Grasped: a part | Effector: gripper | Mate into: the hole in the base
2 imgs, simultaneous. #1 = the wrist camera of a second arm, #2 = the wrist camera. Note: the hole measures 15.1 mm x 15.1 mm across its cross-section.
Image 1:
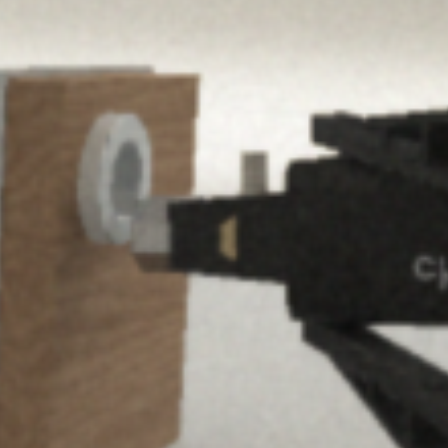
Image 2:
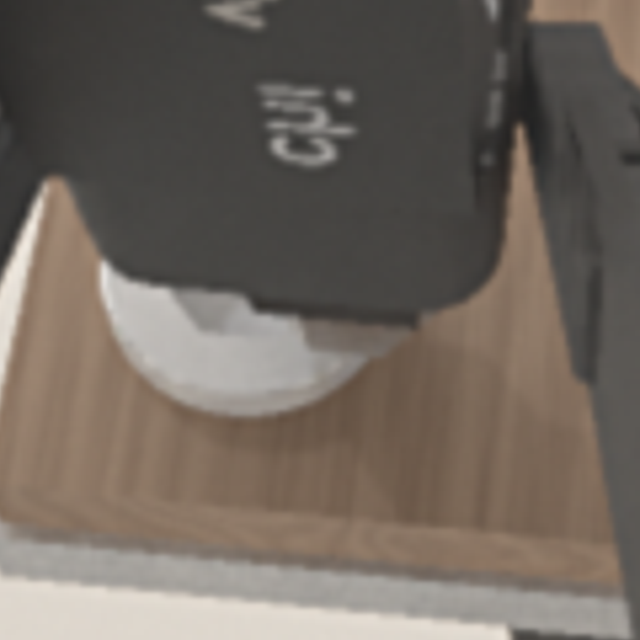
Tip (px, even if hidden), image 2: [357, 276]
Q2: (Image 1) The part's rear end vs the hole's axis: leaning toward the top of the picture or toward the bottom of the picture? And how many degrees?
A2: Up, 6 degrees
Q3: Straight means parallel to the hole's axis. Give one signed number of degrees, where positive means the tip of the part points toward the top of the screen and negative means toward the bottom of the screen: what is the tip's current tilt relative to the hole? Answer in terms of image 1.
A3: -6
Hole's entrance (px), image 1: [126, 179]
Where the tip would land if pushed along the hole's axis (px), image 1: [117, 230]
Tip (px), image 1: [144, 233]
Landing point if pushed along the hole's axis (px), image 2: [356, 303]
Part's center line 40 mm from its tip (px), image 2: [306, 30]
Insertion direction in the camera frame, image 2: [-0.07, 0.54, 0.84]
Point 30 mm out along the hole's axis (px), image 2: [236, 86]
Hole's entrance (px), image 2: [250, 254]
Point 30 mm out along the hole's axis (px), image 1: [282, 193]
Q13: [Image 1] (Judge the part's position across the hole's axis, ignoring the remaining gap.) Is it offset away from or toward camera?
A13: Toward
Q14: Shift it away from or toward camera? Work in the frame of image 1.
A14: Away
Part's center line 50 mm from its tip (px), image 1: [425, 236]
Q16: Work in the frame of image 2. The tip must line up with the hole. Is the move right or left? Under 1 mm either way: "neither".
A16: Left
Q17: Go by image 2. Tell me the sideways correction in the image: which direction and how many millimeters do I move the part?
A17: Left, 9.1 mm
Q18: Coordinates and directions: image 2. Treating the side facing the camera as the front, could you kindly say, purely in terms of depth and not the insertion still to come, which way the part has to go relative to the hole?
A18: Toward the back
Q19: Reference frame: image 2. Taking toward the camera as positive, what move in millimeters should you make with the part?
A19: -5.0 mm
